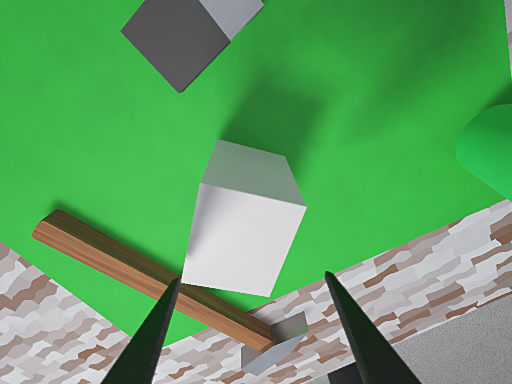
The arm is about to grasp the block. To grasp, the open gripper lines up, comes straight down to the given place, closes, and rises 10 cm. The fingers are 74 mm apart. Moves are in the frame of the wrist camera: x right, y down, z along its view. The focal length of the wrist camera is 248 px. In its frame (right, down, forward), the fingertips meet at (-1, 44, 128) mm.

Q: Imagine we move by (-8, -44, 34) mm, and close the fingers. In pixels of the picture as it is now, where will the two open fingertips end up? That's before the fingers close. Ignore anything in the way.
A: (184, 193) and (297, 189)

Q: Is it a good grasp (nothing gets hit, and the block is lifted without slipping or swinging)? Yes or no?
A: Yes

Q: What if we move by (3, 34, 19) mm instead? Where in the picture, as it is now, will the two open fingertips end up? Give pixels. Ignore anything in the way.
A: (195, 326) and (320, 320)

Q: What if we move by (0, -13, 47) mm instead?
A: (201, 238) and (306, 233)

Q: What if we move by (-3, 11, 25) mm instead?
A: (189, 284) and (309, 279)

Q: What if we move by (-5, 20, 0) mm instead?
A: (171, 320) and (315, 313)

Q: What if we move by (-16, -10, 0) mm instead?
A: (150, 260) and (294, 255)

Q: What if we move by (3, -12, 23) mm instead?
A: (197, 247) and (318, 242)

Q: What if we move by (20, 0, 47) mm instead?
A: (229, 256) and (334, 252)
